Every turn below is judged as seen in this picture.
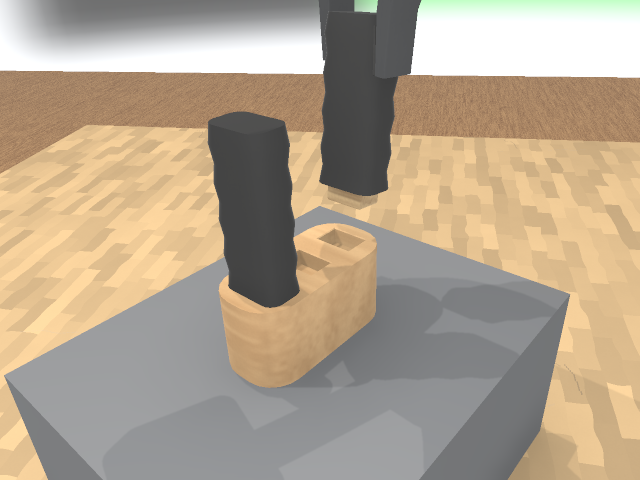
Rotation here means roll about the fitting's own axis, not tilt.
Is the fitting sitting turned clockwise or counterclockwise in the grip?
counterclockwise

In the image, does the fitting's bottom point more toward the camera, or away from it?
away

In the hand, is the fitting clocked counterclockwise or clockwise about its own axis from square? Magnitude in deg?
counterclockwise, 17°
